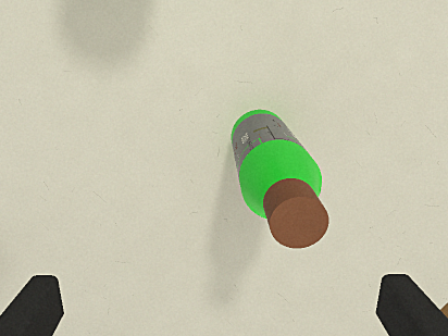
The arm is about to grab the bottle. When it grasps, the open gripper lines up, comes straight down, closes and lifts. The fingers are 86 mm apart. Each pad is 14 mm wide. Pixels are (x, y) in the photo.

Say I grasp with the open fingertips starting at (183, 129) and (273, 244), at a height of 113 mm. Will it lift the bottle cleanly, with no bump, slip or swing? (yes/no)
no
